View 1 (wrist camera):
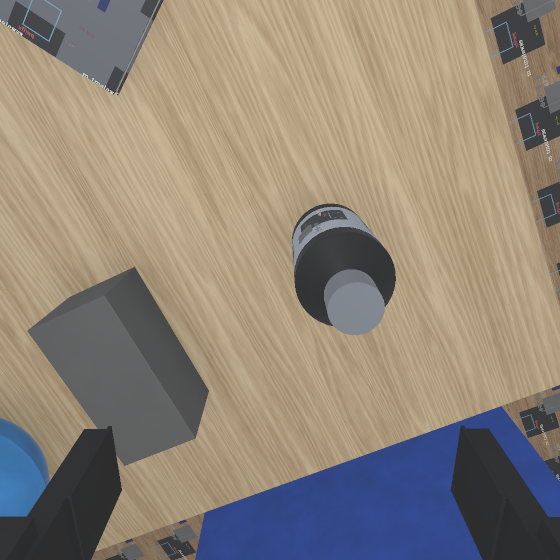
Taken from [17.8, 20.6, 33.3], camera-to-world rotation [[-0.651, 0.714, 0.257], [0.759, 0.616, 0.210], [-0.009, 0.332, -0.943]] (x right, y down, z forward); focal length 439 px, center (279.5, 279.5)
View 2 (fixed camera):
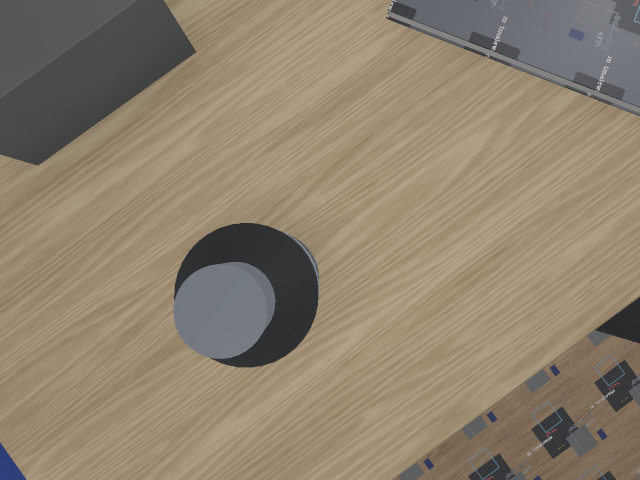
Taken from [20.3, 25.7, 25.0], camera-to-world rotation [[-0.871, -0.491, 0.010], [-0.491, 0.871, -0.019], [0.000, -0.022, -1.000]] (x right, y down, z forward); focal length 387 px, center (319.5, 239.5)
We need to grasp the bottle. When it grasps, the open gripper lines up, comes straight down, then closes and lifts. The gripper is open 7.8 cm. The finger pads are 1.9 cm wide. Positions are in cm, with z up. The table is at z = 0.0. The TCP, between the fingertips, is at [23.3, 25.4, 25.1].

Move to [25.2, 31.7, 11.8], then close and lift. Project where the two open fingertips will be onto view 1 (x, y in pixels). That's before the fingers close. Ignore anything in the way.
[277, 368] and [417, 368]

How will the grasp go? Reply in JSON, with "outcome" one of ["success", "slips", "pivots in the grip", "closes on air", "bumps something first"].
{"outcome": "closes on air"}

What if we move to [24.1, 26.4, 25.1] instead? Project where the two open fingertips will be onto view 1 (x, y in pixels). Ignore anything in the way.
[132, 501] and [457, 501]

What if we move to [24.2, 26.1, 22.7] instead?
[149, 430] and [418, 430]
